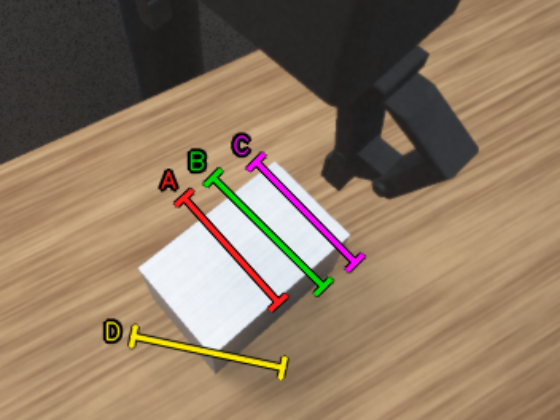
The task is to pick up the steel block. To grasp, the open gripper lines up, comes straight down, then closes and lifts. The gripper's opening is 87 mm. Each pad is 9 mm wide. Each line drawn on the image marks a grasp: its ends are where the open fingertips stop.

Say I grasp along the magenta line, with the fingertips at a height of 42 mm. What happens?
It slips out of the fingers as they lift.
